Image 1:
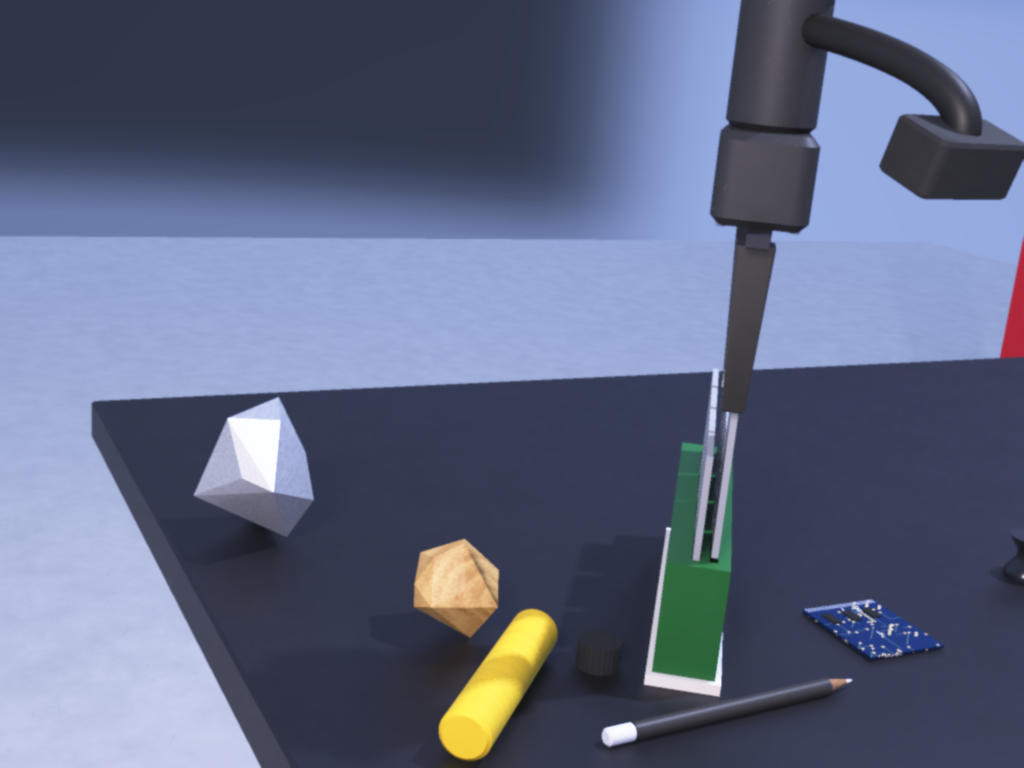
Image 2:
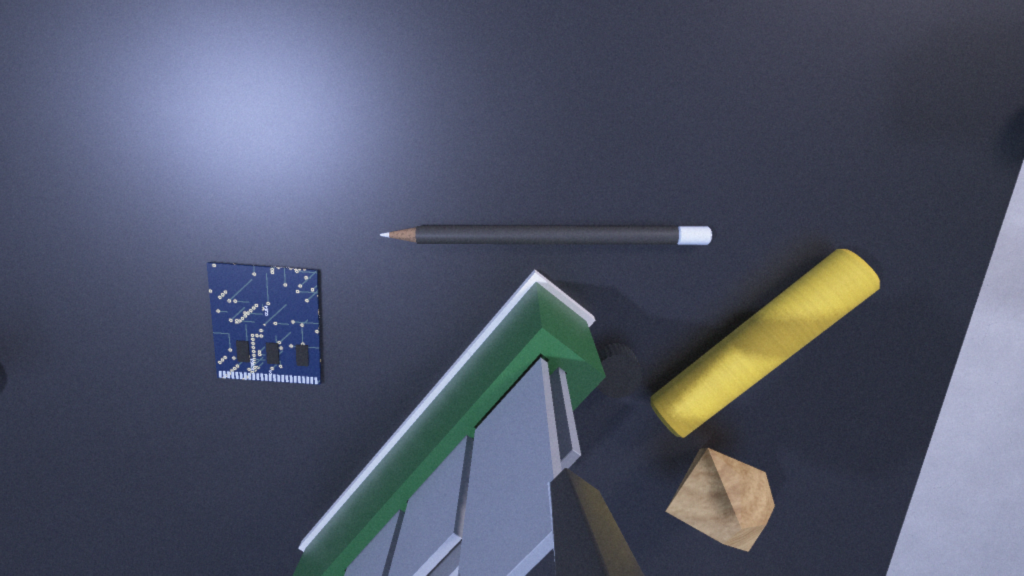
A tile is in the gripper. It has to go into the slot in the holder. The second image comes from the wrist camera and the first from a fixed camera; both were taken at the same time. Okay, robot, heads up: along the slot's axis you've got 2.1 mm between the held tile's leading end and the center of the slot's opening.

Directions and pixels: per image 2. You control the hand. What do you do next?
It's lined up and straight, so slide it straight in.
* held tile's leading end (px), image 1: [715, 543]
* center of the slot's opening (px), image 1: [714, 547]
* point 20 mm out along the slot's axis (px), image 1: [719, 509]
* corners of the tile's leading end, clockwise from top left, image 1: [712, 529], [719, 530], [718, 558], [711, 557]
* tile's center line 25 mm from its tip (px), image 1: [722, 495]
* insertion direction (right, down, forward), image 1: [-0.09, 0.96, 0.27]
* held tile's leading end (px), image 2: [510, 396]
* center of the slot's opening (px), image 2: [510, 394]
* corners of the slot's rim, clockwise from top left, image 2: [540, 353], [549, 359], [482, 433], [473, 427]
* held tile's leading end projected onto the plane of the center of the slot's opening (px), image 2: [510, 394]
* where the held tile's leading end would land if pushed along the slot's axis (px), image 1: [714, 547]

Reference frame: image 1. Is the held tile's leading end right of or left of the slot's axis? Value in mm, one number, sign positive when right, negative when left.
0.1
